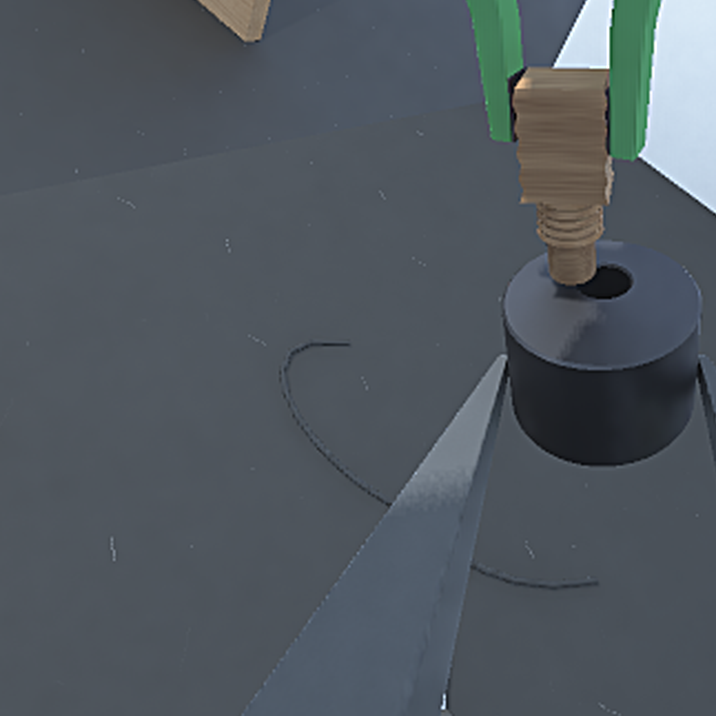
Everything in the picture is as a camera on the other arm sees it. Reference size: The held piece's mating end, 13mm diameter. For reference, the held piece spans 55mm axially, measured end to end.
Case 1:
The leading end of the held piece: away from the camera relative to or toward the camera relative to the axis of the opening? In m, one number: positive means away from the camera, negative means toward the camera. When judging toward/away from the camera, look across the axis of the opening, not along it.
0.002
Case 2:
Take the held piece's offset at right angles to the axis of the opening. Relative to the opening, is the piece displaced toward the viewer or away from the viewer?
Away from the viewer
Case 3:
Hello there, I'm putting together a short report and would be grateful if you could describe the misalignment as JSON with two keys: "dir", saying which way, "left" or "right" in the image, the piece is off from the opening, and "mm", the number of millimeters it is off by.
{"dir": "left", "mm": 8}
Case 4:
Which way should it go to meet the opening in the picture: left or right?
Right
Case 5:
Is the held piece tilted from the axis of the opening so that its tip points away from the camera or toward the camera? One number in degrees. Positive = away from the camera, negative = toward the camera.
0
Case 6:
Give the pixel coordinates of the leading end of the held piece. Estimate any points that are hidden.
[572, 270]
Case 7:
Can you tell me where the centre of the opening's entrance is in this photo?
[603, 280]
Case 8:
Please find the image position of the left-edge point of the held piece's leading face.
[549, 271]
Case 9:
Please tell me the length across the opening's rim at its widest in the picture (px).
54
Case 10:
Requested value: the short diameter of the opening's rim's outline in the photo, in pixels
33
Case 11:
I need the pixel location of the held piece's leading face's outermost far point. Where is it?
[572, 257]
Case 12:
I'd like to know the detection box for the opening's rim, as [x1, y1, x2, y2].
[576, 264, 630, 297]
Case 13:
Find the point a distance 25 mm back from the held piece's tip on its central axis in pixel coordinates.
[568, 190]
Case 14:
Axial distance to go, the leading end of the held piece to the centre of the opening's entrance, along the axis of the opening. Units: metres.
0.002 m
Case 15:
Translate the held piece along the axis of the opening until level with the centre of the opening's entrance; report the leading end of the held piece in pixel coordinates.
[572, 277]
